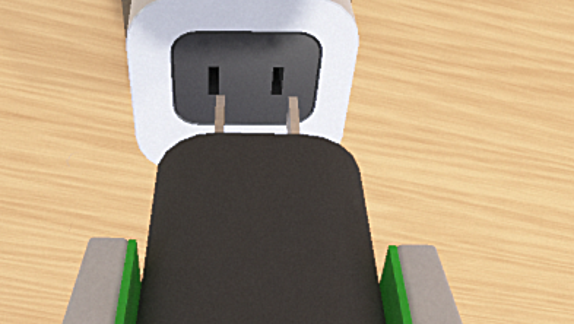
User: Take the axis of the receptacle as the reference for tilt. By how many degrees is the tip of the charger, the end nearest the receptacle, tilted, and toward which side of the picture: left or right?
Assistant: 2° to the right
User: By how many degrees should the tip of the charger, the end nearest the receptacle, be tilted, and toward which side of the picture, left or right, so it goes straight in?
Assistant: 2° to the left
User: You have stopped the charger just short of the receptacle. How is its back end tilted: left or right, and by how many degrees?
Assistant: Left, 2°
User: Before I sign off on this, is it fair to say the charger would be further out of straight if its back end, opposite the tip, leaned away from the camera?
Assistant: No
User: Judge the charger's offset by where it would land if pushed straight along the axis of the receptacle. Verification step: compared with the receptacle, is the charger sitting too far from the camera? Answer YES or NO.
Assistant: NO
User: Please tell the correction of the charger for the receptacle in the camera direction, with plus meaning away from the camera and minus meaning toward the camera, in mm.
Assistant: +5 mm
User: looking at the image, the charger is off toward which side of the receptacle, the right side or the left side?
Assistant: the right side
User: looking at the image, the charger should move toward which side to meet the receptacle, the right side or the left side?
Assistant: the left side
